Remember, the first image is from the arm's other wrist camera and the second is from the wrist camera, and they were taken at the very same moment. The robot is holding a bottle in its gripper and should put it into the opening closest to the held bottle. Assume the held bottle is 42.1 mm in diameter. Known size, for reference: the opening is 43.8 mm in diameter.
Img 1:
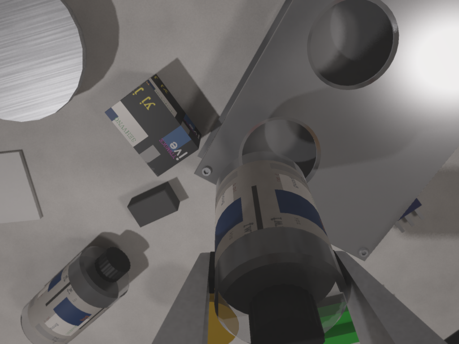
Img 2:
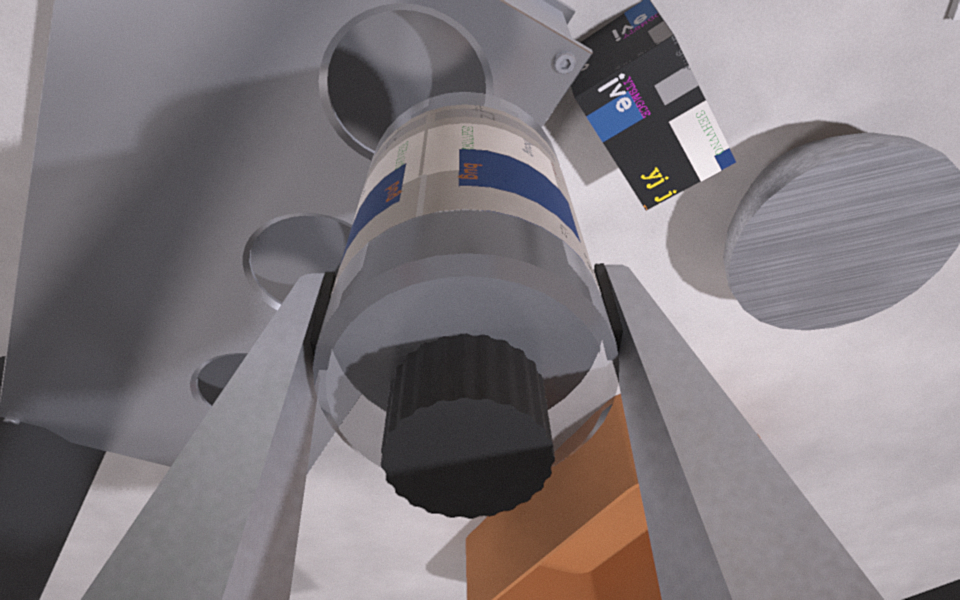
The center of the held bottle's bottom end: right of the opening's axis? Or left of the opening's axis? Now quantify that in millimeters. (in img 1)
Left, 14.4 mm

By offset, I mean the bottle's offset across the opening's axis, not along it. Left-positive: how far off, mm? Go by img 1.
14.4 mm

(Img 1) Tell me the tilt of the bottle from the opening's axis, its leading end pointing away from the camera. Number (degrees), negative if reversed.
-7.9
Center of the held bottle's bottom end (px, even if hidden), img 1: [260, 189]
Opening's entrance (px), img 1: [279, 157]
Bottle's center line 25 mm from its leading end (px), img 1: [266, 221]
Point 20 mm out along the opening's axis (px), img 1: [284, 169]
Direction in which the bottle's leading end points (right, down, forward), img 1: [-0.02, -0.49, 0.87]
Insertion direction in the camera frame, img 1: [0.00, -0.36, 0.93]
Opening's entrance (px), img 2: [407, 93]
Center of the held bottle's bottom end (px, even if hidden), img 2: [465, 183]
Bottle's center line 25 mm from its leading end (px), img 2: [465, 237]
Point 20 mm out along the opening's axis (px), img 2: [403, 128]
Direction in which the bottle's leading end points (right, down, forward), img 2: [-0.02, -0.56, 0.83]
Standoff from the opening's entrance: 46.4 mm
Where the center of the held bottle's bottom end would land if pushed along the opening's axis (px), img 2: [462, 93]
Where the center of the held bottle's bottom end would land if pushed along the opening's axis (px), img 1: [253, 157]
